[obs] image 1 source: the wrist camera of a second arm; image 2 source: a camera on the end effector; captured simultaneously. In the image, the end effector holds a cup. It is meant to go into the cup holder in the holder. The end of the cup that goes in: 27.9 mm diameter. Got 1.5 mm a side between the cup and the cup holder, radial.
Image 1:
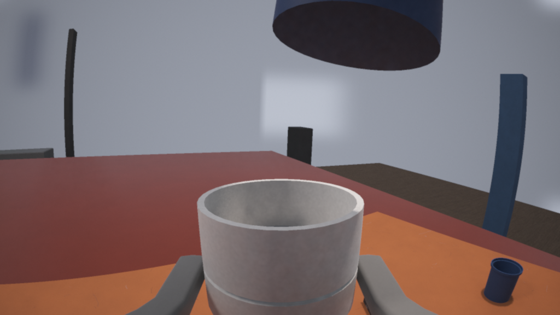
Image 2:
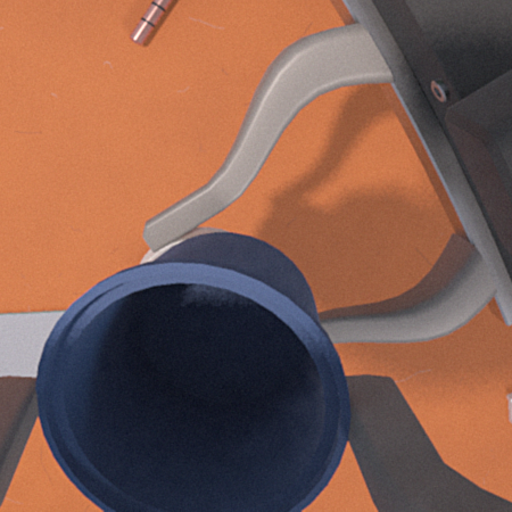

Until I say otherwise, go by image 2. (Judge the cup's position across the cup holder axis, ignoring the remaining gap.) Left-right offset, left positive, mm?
-3.4 mm
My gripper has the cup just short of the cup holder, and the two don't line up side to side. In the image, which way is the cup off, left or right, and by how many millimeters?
Right, 3.4 mm
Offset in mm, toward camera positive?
15.5 mm
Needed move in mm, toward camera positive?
-15.5 mm
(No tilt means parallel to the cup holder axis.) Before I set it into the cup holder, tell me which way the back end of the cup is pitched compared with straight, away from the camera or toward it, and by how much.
Toward the camera by 6°
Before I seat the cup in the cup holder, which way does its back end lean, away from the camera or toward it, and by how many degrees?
Toward the camera, by 6 degrees.
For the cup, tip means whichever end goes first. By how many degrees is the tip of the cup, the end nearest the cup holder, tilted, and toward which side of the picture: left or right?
10° to the right
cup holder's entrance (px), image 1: [280, 197]
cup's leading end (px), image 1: [355, 43]
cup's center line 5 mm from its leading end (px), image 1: [358, 17]
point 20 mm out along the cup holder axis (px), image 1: [280, 97]
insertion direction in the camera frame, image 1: [0.00, 0.99, 0.15]
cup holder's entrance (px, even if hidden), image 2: [205, 335]
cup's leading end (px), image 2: [224, 323]
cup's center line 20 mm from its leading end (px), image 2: [203, 376]
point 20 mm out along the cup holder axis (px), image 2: [208, 384]
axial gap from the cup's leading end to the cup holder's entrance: 28.8 mm
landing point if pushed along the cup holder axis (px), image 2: [215, 262]
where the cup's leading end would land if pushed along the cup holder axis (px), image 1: [352, 213]
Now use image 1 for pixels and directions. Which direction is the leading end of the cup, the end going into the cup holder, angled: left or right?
left
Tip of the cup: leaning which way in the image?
Left
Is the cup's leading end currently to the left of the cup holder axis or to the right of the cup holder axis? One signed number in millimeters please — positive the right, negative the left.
13.5
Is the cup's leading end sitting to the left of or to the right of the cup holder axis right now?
right
